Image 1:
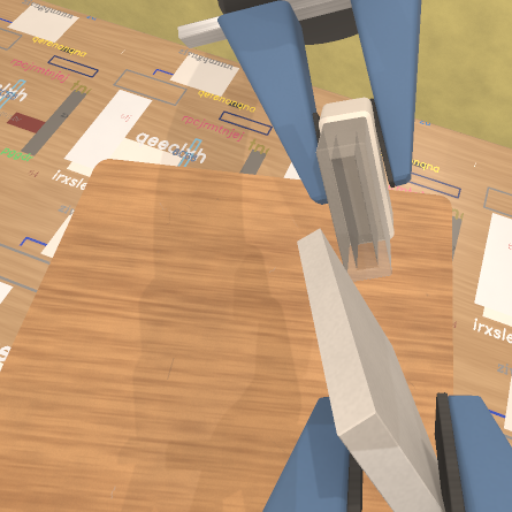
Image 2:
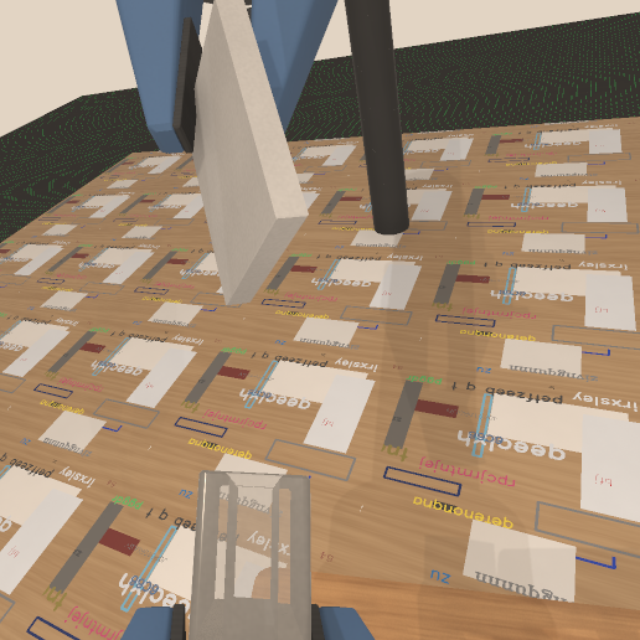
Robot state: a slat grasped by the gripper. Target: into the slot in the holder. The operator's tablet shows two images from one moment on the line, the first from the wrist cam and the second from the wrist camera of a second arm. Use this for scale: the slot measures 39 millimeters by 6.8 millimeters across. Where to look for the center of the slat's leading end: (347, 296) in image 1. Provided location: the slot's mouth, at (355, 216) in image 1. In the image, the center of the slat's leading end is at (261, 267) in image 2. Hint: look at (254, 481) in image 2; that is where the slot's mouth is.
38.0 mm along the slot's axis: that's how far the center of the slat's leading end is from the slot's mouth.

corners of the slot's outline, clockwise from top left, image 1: (331, 160), (354, 156), (378, 267), (356, 271)
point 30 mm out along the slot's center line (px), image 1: (351, 282)
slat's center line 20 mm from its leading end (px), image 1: (367, 359)
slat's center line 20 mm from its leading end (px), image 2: (238, 178)
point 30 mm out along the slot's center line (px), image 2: (259, 312)
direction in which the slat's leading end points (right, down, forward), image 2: [0.20, 0.91, -0.37]
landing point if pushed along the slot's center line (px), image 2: (255, 480)
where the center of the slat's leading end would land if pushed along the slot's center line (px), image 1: (353, 208)
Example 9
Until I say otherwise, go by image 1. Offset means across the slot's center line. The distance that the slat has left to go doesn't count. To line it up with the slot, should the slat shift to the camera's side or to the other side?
the other side
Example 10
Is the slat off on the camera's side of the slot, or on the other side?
the camera's side
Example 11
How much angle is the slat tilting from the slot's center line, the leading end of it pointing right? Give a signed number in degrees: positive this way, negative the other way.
-13.9
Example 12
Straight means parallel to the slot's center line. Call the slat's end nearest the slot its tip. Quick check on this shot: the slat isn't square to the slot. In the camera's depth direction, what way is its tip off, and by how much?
Away from the camera, 4.9°
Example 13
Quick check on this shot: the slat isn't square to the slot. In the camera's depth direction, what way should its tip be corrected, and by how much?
Toward the camera, 4.9°
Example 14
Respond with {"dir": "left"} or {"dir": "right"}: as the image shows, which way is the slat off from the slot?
{"dir": "left"}
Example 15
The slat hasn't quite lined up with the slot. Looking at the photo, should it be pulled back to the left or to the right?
It should be pulled back to the right.
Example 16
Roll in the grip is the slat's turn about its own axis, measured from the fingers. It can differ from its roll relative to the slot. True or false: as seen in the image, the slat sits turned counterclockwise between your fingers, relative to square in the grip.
True
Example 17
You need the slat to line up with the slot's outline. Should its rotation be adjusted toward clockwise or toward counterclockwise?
It should be adjusted toward clockwise.
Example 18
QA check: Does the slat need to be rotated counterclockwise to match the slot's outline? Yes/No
No
